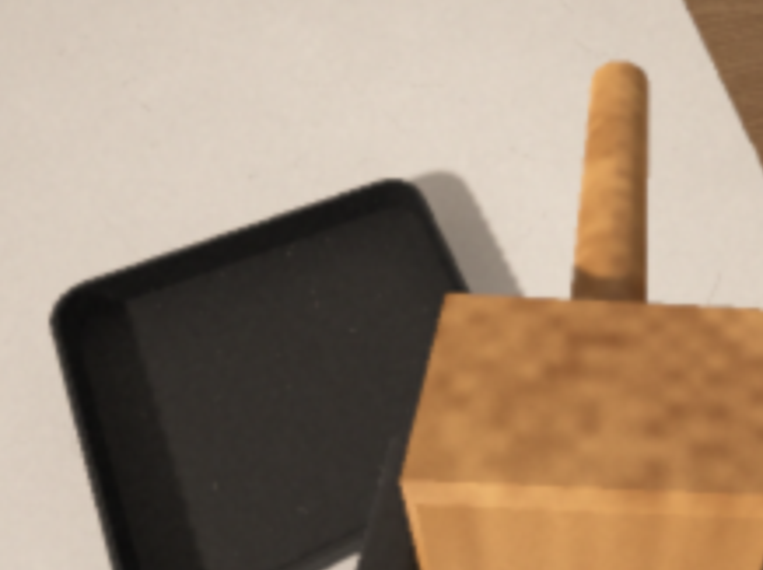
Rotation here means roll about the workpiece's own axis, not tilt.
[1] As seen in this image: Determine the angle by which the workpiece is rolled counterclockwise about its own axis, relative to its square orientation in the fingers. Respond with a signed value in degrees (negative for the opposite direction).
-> -4
